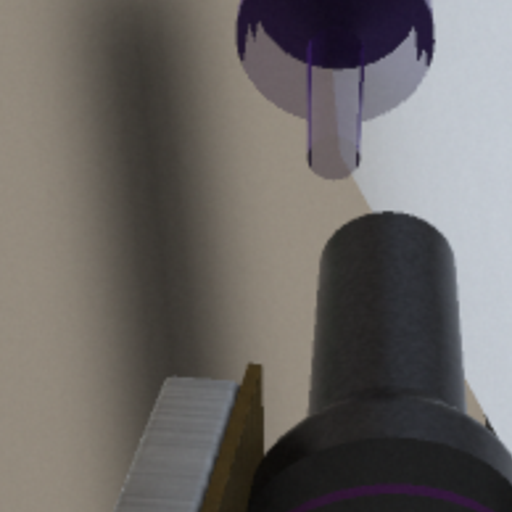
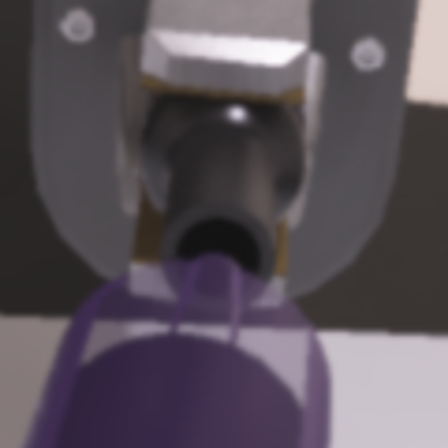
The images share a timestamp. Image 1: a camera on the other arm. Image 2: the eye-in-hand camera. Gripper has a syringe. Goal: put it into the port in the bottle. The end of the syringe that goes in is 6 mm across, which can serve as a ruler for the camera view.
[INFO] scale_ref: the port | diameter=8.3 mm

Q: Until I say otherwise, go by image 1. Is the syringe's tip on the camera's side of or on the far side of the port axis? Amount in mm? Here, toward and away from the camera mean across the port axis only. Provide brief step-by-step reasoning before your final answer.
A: Image 1: tip at (333, 158), port at (387, 269)
Image 2: tip at (214, 280), port at (218, 258)
Let g be the gap along the axis, d the offset away from image 1's camera, and s the offset to the right in image 1
s ≈ -5.0 mm
In image 1 it looks 10.2 mm out along the axis: 0.56 g - 0.83 d - 0.03 s = 10.2
In image 2 it looks -0.2 mm across the axis (right is positive): 1.0 d - 0.02 s = -0.2
Solving: g = 17.5 mm, d = -0.3 mm
Answer: camera's side, 0.3 mm
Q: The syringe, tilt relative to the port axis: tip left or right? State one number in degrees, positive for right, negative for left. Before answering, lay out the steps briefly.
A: Tip at (333, 158)
20 mm back along its center line: (336, 56)
If it were straight, that would be at (340, 64)
The difference has a component of 4.7 px left
At about 9.67 px/mm, that's 4.7 / 9.67 = 0.5 mm
Its tail end leans asin(0.5 / 20) = 1° that way, so its tip points right
Answer: 1
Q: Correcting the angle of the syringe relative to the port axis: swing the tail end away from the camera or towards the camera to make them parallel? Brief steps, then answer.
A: Tip at (333, 158)
20 mm back along its center line: (336, 56)
If it were straight, that would be at (340, 64)
The difference has a component of 8.4 px towards the camera
At about 8.69 px/mm, that's 8.4 / 8.69 = 1.0 mm
Its tail end leans asin(1.0 / 20) = 3° that way, so its tip points away from the camera
Answer: away
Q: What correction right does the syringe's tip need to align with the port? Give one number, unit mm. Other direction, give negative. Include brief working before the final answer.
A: Tip at (333, 158), port at (387, 269)
Gap along the axis ≈ 17.5 mm
Pushed straight in, it lands at (326, 264)
Its miss has a component of 61.7 px left
Scale that way ≈ 12.44 px/mm
Offset = 61.7 / 12.44 = 5.0 mm
Answer: 5.0
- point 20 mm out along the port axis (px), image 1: (387, 150)
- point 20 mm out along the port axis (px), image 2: (213, 346)
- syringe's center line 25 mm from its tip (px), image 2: (190, 401)
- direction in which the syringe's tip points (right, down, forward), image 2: [0.03, -0.50, 0.86]
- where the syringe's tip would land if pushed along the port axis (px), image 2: (218, 208)
